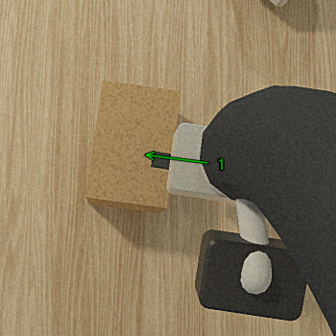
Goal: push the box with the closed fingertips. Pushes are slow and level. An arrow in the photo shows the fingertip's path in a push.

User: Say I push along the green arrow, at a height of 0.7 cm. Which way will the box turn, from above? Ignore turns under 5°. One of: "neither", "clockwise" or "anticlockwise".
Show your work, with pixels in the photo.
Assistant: The push goes from [207, 163] to [146, 154].
In the photo, it goes mostly left.
The center of mass is at [132, 149]. Projected to the push's height, it's at [131, 154].
The push's line passes through the center of mass.
Pushing left, through the center of mass, slides it with almost no turn.
Answer: neither
